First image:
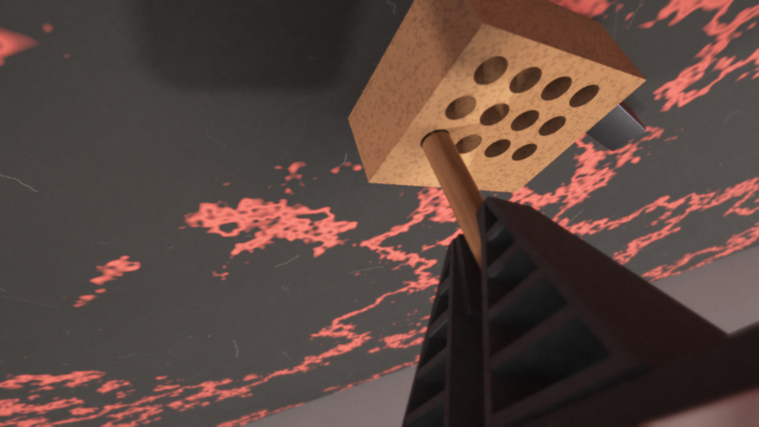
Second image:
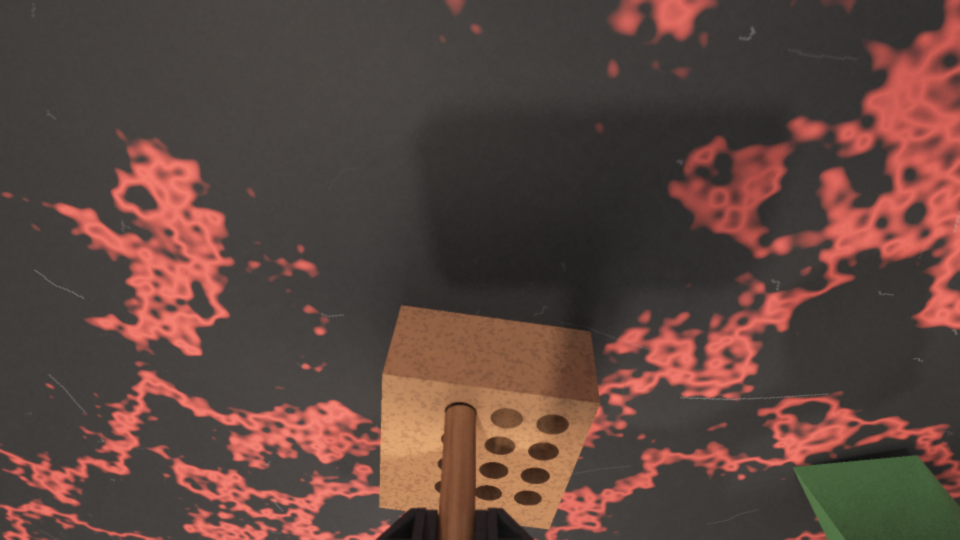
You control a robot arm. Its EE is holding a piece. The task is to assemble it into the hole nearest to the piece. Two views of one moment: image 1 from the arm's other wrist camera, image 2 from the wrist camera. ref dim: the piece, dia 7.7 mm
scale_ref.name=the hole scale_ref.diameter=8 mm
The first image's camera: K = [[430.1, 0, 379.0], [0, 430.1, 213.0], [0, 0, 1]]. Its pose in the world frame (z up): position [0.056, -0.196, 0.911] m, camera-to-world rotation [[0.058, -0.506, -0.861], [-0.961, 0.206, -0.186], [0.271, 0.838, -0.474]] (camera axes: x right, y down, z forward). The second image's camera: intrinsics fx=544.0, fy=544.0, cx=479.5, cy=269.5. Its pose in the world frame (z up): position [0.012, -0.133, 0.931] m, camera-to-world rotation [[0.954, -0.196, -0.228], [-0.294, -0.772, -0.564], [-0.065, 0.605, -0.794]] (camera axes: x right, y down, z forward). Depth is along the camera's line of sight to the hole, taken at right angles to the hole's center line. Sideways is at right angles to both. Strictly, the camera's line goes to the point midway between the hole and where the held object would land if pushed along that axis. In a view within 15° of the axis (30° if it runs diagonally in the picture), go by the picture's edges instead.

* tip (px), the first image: (435, 140)
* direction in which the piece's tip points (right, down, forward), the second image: [0.00, -0.61, 0.80]
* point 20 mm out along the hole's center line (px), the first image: (463, 203)
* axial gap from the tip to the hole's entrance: 0.000 m
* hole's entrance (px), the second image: (460, 412)
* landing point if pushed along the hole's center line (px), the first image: (435, 139)
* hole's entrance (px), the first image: (435, 139)
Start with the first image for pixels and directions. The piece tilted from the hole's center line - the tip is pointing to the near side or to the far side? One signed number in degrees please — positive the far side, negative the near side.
3
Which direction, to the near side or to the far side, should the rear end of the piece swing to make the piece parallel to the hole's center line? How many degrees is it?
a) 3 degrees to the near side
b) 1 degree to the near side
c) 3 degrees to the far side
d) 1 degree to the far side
c
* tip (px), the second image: (460, 413)
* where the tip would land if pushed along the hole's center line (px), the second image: (460, 412)
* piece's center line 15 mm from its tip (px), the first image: (458, 185)
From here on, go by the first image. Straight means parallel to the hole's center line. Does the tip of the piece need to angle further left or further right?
Further right
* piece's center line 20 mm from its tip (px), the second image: (458, 489)
